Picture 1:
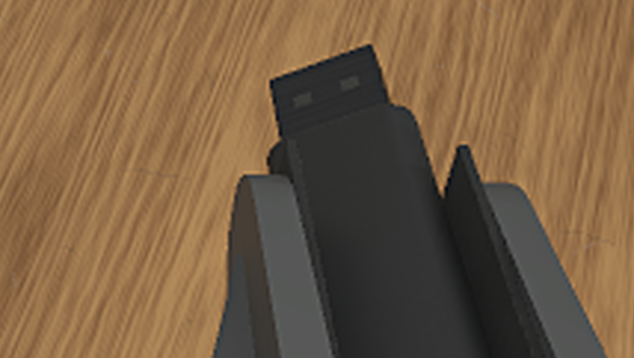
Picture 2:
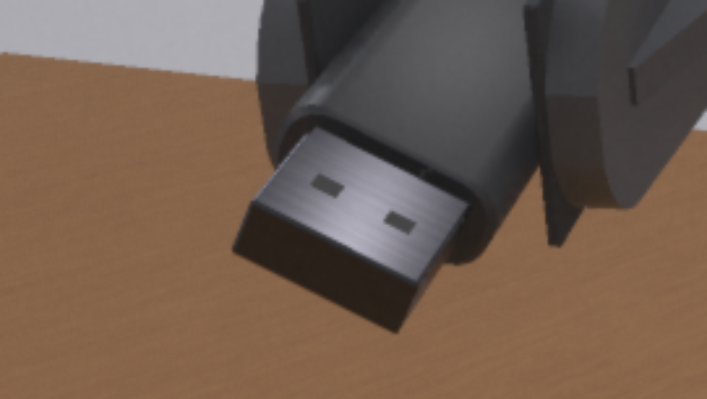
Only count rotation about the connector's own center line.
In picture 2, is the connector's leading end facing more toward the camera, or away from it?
Toward
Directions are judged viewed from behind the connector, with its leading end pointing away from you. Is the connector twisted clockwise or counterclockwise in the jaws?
Counterclockwise
